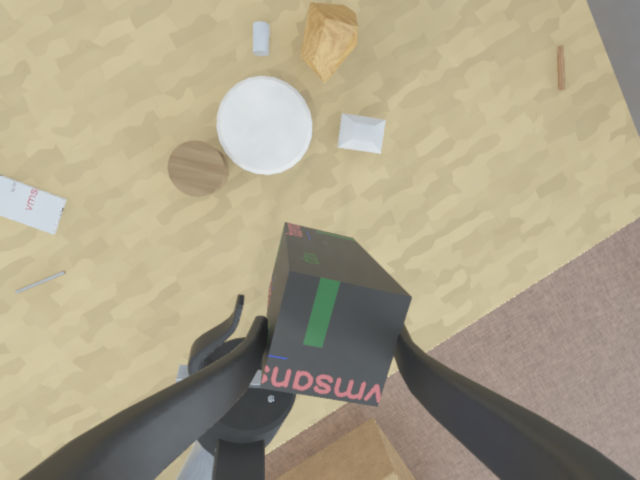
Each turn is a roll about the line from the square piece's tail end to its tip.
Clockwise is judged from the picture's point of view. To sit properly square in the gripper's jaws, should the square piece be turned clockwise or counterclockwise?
counterclockwise

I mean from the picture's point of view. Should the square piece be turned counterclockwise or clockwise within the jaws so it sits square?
counterclockwise
